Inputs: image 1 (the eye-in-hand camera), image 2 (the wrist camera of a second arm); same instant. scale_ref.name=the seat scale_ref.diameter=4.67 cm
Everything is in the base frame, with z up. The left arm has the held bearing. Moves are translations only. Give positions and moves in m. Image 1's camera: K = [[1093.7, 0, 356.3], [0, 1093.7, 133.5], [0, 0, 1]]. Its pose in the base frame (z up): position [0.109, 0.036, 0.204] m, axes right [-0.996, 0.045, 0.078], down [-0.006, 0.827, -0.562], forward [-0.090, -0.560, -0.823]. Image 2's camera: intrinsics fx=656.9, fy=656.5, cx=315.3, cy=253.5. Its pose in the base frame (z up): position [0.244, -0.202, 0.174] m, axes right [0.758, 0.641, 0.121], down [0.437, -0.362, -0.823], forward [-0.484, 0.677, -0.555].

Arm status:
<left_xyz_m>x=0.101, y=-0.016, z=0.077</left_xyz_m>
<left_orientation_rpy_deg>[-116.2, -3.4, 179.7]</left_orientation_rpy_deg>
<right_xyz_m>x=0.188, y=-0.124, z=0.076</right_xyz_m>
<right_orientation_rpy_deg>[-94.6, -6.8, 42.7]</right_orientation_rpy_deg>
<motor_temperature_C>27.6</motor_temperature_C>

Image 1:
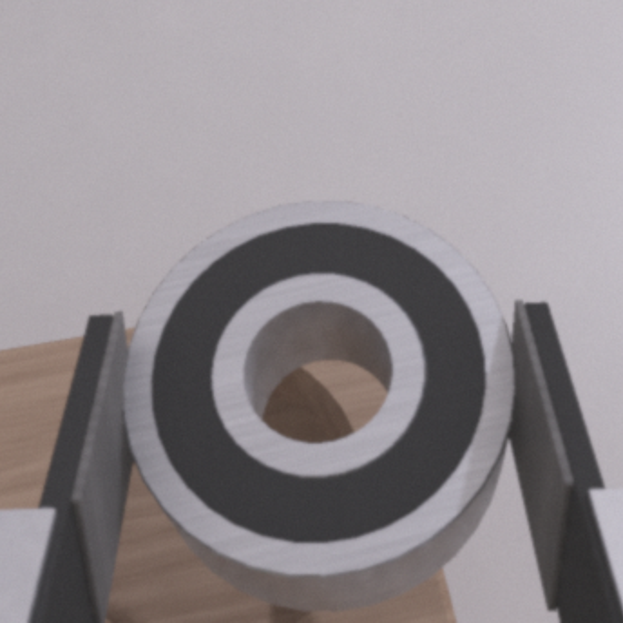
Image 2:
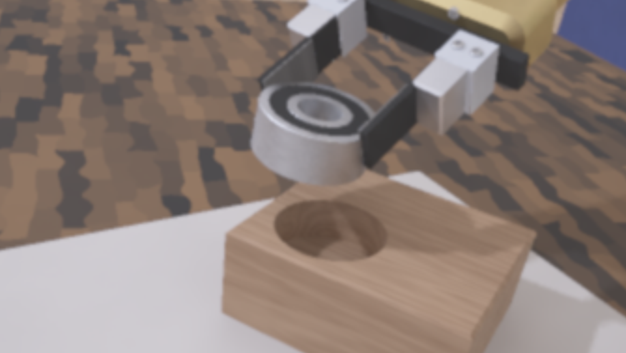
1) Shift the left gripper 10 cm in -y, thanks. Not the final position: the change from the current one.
x=0.000, y=-0.100, z=0.000
